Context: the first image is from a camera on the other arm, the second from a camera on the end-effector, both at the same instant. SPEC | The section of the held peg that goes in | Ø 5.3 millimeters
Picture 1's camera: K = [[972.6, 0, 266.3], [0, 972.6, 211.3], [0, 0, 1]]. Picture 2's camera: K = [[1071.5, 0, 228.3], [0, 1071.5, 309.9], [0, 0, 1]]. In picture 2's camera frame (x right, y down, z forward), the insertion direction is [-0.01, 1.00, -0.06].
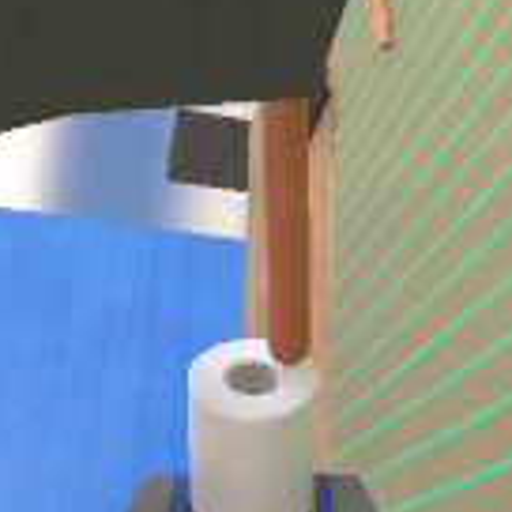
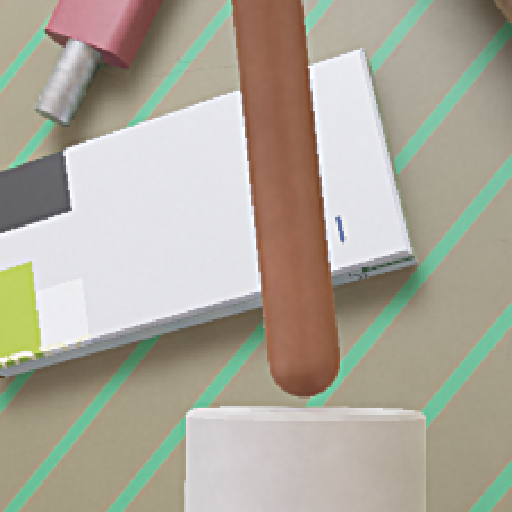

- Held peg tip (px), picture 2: (307, 397)
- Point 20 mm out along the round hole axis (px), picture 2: (305, 120)
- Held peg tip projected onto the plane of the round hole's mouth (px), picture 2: (307, 407)
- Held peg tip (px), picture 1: (289, 363)
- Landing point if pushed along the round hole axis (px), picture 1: (289, 368)
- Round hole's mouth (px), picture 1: (253, 375)
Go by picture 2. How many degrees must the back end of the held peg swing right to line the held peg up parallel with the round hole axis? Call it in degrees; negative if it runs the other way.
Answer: 6
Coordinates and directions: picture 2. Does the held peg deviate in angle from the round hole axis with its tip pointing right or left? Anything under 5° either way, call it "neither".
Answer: Right
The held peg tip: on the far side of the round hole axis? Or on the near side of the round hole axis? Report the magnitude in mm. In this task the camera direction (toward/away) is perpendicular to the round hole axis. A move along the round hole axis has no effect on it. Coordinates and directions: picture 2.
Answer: Far side, 5 mm
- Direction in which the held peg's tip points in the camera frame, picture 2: [0.10, 0.99, -0.06]
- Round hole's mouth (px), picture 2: (304, 410)
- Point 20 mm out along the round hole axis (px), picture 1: (255, 232)
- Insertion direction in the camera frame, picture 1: [-0.02, 0.89, 0.46]
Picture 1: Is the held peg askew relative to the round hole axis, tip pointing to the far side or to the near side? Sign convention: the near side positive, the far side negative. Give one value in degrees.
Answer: 6
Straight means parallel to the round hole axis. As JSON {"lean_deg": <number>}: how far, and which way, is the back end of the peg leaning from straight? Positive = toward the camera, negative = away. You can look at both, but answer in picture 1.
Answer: {"lean_deg": -6}
